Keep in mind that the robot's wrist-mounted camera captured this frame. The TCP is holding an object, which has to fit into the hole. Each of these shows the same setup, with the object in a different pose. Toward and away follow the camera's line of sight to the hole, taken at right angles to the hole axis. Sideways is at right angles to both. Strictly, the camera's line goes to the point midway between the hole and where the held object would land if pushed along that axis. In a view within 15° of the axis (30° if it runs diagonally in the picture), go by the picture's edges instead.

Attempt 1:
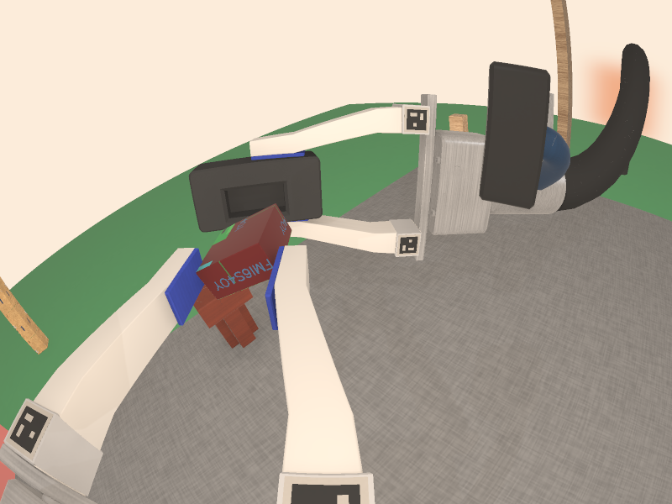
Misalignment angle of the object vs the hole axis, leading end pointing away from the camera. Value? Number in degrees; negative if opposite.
-6
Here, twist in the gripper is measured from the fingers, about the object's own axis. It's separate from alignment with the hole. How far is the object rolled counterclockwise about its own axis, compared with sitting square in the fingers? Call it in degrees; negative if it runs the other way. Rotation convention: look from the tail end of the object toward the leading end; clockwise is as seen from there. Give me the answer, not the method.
+24
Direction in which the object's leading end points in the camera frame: [0.00, -0.53, 0.85]

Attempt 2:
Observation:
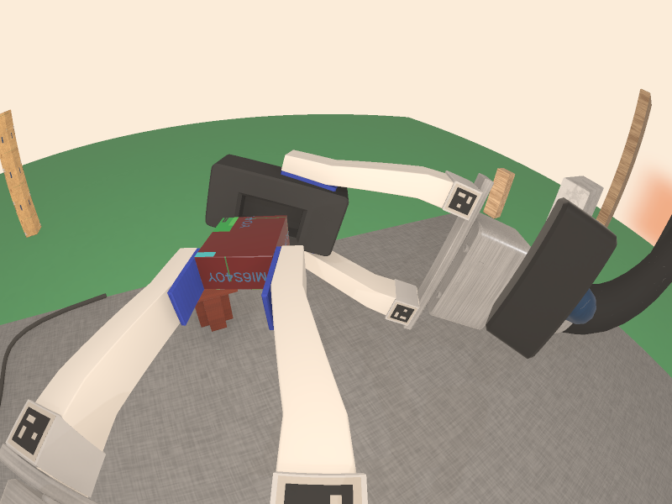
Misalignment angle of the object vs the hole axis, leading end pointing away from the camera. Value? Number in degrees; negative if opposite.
+1
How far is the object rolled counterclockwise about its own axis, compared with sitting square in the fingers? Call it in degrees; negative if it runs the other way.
0
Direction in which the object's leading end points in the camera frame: [0.00, -0.51, 0.86]

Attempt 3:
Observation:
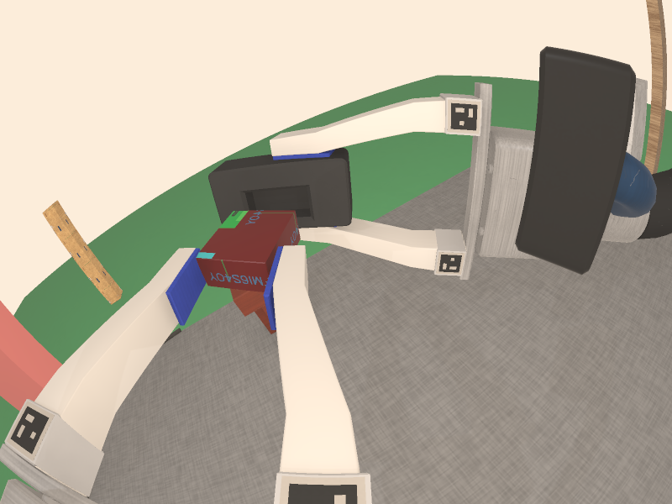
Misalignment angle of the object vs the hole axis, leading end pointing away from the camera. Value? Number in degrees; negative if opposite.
-7
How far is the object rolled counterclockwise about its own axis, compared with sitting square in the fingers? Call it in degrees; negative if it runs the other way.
+4
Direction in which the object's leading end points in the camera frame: [0.19, -0.61, 0.77]

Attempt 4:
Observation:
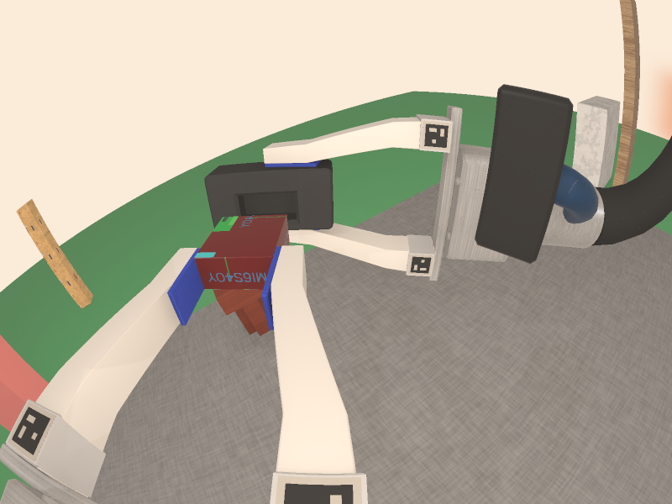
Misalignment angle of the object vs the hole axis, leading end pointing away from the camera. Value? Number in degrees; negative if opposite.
0
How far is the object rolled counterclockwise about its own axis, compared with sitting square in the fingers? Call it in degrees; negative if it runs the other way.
0
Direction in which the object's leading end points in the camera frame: [0.00, -0.53, 0.85]

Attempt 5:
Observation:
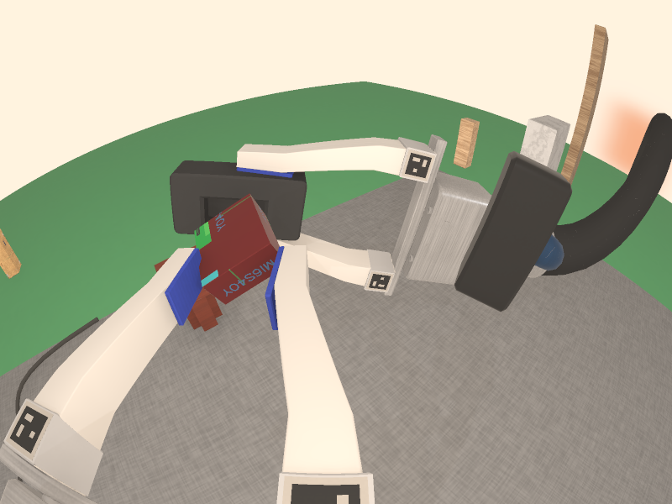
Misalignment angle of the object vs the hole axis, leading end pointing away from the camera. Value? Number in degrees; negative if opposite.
-1
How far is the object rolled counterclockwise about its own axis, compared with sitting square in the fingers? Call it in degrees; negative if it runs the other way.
+19
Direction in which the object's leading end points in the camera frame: [-0.42, -0.64, 0.64]

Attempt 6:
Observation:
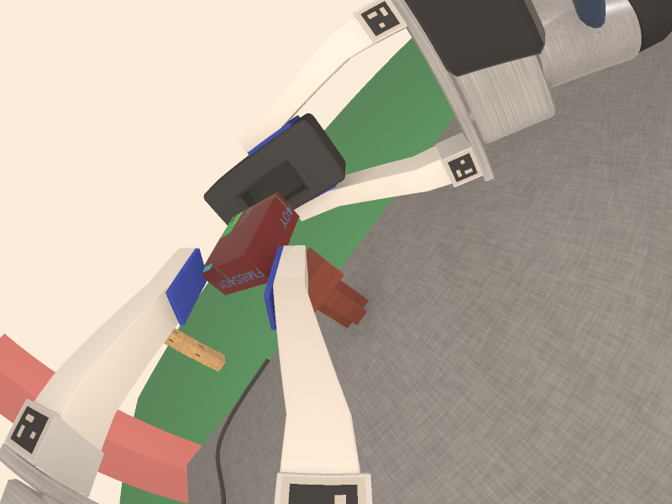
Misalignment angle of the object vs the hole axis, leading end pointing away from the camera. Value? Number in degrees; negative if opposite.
-15
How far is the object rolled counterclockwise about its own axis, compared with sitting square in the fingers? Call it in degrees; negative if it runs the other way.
+34
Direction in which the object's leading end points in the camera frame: [0.19, -0.73, 0.65]

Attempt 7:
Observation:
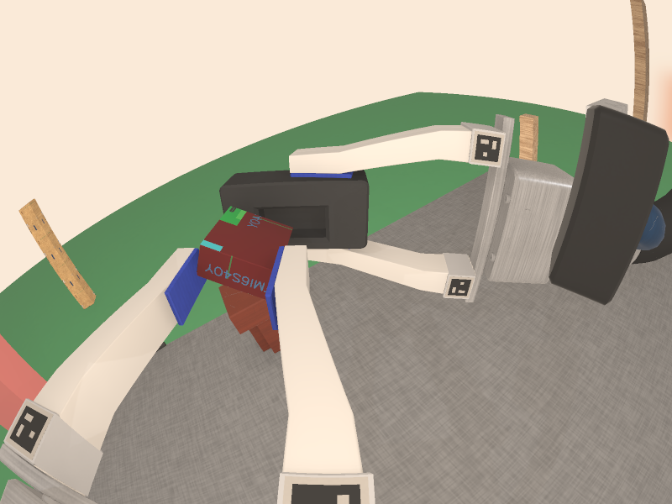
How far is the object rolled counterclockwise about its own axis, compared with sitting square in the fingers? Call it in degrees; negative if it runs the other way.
-22
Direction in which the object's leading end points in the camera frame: [0.03, -0.53, 0.85]

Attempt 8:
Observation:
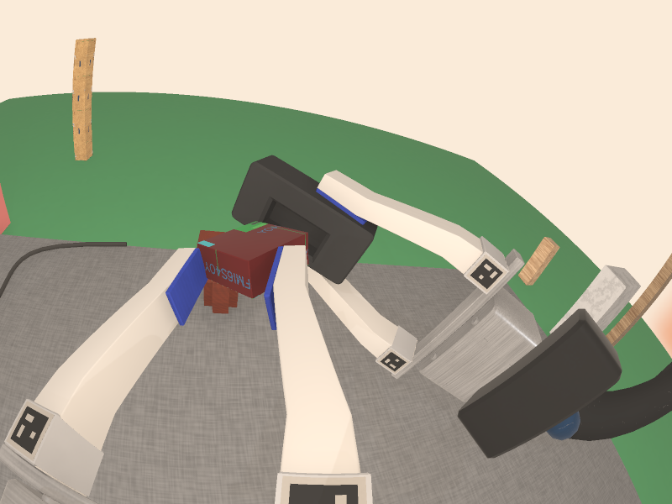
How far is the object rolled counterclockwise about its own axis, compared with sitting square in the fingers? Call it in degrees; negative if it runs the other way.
-3
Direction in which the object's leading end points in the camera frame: [0.50, -0.32, 0.80]
